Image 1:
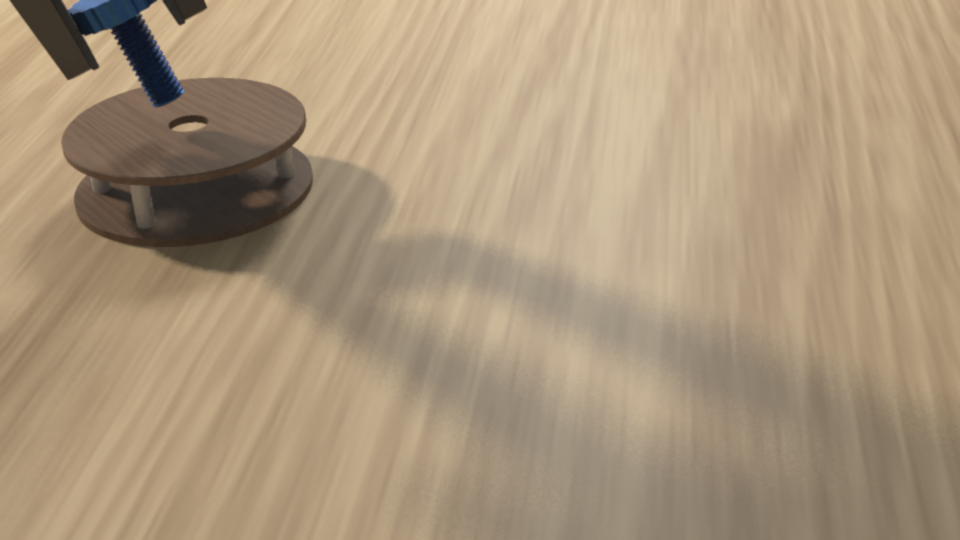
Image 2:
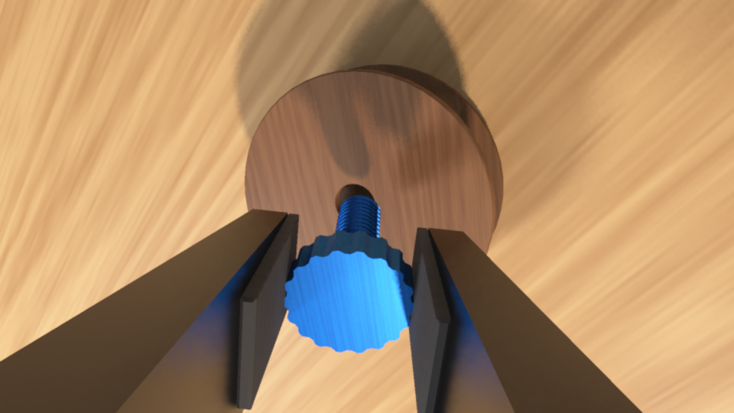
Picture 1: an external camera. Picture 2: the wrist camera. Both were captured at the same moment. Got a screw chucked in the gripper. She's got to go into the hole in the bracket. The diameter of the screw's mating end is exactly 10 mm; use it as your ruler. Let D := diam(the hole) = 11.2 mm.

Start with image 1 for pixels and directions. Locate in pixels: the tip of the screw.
(168, 98)
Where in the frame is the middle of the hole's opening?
(188, 123)
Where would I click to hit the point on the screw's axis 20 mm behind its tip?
(132, 34)
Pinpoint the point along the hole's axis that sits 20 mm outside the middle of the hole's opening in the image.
(177, 56)
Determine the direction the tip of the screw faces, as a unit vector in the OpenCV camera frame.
[0.38, 0.80, 0.46]
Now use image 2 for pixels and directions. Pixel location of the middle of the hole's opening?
(355, 204)
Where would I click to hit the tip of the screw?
(359, 212)
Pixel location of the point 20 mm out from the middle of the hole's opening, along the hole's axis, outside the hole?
(322, 232)
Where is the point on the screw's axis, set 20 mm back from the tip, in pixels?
(353, 263)
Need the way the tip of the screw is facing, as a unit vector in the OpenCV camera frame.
[0.05, -0.50, 0.86]
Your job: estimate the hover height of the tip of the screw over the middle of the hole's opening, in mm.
9.2 mm
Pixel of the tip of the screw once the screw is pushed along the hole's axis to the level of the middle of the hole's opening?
(372, 200)
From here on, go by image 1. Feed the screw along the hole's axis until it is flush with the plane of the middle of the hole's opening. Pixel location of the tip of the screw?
(174, 129)
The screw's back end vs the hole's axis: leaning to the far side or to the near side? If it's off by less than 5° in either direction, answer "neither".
far side
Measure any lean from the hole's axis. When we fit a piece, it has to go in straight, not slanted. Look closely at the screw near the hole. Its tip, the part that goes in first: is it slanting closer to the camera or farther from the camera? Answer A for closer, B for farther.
A
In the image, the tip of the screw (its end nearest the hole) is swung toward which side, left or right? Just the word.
right
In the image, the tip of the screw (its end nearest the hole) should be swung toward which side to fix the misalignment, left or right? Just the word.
left
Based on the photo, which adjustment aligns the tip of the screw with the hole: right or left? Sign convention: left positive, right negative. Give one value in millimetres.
-4.2
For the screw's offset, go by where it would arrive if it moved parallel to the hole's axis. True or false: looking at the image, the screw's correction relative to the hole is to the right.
True
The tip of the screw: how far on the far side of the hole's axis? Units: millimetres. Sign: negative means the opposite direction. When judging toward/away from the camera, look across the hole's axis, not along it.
-2.8
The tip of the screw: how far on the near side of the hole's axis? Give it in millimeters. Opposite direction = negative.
2.8
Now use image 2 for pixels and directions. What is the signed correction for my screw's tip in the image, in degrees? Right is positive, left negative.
17°
